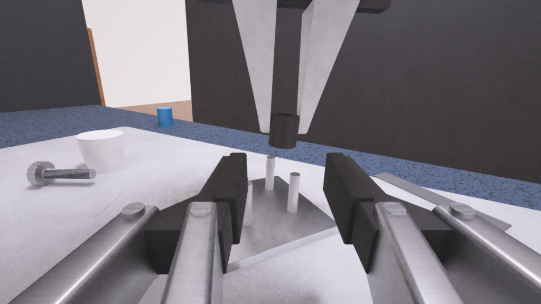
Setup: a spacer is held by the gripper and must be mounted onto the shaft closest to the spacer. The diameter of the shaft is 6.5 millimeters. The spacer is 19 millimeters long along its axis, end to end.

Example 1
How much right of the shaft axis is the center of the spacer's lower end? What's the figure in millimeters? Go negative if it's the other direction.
-9.5
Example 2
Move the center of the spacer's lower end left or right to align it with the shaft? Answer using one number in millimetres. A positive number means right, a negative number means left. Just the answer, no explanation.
9.5
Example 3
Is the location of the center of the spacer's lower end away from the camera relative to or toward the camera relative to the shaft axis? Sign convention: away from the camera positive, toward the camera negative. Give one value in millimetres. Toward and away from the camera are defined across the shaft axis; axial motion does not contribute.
1.1
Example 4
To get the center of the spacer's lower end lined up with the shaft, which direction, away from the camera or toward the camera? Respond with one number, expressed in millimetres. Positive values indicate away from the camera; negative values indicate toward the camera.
-1.1
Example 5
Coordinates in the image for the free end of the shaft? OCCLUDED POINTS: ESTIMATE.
(295, 174)
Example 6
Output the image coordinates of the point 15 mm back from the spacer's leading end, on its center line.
(284, 121)
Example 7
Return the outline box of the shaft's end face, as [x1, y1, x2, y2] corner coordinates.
[290, 172, 300, 176]
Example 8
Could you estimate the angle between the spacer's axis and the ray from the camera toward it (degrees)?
76 degrees
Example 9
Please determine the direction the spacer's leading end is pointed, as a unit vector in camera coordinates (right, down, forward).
[-0.08, 0.96, 0.28]
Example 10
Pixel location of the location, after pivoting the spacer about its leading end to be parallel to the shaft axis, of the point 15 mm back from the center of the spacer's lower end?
(283, 121)
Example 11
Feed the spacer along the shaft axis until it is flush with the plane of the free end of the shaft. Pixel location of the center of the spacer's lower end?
(280, 172)
